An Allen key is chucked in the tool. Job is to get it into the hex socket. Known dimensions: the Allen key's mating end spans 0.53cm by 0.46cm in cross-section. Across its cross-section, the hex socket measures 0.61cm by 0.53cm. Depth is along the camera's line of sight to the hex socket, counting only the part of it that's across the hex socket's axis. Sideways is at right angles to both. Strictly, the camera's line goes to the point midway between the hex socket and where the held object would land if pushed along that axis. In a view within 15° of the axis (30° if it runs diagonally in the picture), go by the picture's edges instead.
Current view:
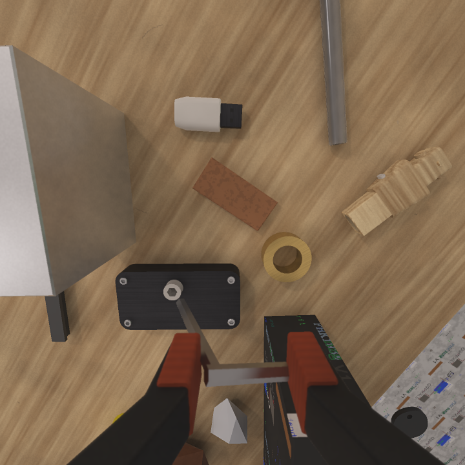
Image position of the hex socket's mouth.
[172, 292]
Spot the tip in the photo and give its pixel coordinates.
[180, 302]
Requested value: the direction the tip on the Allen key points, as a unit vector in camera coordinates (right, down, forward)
[-0.35, -0.02, 0.94]
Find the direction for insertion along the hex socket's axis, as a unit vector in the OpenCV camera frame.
[-0.01, -0.20, 0.98]
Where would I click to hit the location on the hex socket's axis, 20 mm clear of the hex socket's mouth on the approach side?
[162, 310]
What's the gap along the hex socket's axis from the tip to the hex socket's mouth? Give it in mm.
11.5 mm
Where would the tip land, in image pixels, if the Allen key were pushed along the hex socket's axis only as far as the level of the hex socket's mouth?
[184, 292]
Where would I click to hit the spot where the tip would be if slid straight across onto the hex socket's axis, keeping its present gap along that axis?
[166, 302]
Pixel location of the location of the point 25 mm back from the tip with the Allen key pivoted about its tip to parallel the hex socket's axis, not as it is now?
[169, 331]
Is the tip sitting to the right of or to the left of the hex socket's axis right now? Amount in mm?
6.9 mm right
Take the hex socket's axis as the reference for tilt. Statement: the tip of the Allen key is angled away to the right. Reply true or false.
false
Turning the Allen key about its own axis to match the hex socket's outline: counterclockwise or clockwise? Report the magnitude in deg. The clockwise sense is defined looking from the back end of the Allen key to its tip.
Unclear from this view: probably between 2.0° counterclockwise and 30.0° counterclockwise. A closer look or another angle would help.
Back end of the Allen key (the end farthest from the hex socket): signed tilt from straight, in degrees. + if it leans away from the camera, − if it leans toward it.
-18.3°
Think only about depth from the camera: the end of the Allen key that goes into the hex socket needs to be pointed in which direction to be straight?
Toward the camera
